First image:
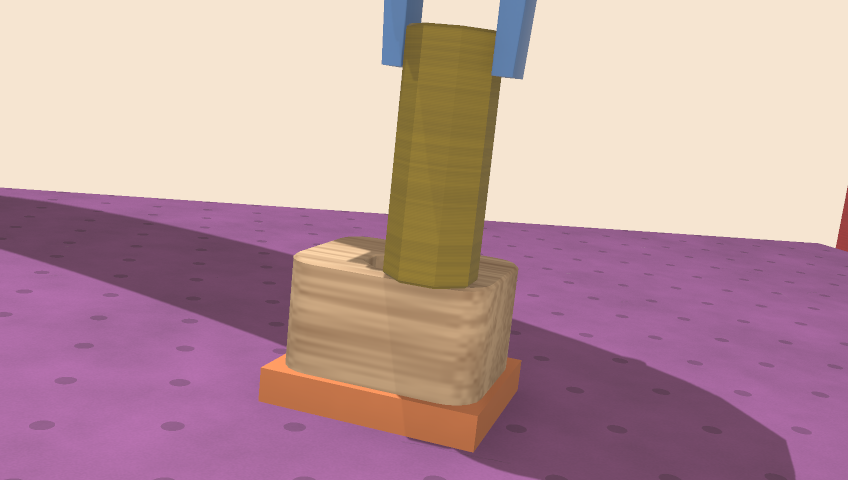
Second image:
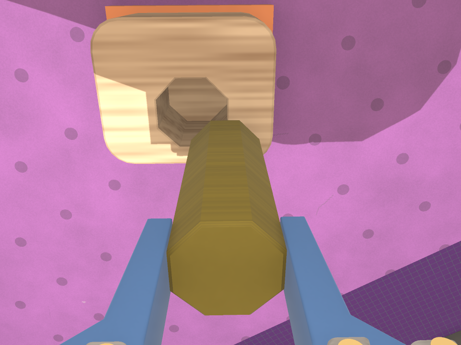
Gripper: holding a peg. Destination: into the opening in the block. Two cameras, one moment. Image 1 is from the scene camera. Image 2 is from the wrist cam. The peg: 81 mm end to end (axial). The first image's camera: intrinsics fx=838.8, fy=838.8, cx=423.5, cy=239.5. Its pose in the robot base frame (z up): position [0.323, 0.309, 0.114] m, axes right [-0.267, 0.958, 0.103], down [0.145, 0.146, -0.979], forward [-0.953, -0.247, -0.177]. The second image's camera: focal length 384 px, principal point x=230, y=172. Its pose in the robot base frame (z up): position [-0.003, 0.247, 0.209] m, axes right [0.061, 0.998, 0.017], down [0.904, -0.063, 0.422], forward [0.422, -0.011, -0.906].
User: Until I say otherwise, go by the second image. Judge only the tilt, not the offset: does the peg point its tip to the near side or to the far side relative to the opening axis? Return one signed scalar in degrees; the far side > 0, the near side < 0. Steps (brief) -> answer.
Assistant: Tip at x=225, y=151
50 mm back along its center line: x=226, y=209
If it were straight, that would be at x=226, y=209
The difference has a component of 0.0 px to the near side
At about 2.71 px/mm, that's 0.0 / 2.71 = 0.0 mm
Its back end leans asin(0.0 / 50) = 0° that way
Answer: 0
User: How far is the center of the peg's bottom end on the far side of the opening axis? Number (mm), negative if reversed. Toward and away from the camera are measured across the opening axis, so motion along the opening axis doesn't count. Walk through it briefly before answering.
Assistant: The second image: tip at x=225, y=151, opening at x=192, y=114
The first image: tip at x=430, y=278, opening at x=408, y=263
Let g be the gap along the axis, d the offset away from the second image's camera, and s the offset to the right in the second image
s ≈ 15.8 mm
In the second image it looks 12.0 mm out along the axis: 0.29 g + 0.94 d - 0.16 s = 12.0
In the first image it looks -4.1 mm out along the axis: 0.98 g - 0.19 d - 0.09 s = -4.1
Solving: g = 0.2 mm, d = 15.4 mm
Answer: 15.4
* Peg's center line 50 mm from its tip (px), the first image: x=446, y=127
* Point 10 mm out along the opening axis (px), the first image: x=411, y=236
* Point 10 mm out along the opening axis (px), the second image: x=190, y=121
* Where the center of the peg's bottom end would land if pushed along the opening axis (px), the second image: x=225, y=151
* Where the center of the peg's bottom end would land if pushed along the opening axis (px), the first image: x=430, y=278
